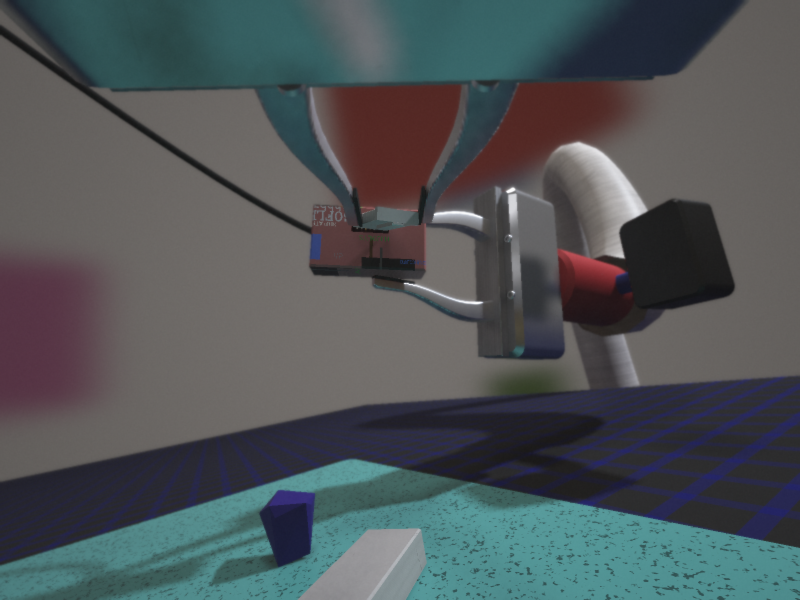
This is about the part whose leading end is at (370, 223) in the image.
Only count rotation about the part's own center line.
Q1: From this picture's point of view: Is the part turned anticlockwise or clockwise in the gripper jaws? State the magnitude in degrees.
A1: Clockwise, 5 degrees
